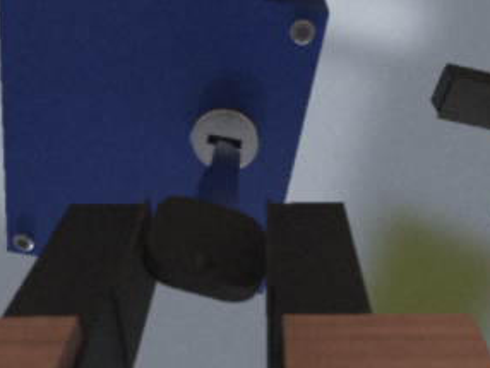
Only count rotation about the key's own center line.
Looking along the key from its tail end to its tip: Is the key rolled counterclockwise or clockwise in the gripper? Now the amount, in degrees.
20° clockwise
